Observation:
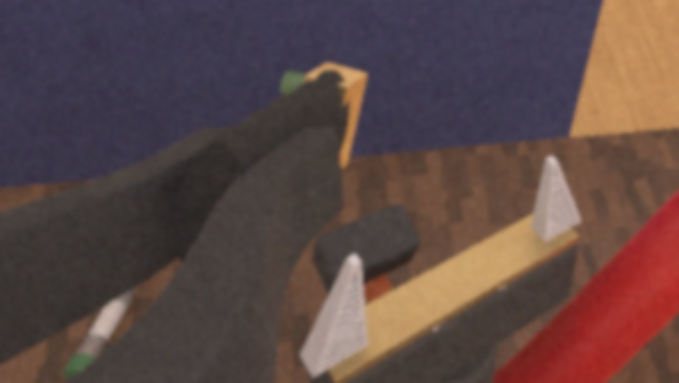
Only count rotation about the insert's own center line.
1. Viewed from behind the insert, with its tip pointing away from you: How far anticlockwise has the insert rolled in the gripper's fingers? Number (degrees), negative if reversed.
-16
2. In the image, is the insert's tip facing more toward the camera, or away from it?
Away
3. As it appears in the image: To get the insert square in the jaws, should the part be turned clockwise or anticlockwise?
Anticlockwise
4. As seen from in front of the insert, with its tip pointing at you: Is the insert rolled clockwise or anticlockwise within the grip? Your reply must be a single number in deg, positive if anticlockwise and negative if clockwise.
16
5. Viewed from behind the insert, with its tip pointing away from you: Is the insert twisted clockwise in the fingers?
Yes
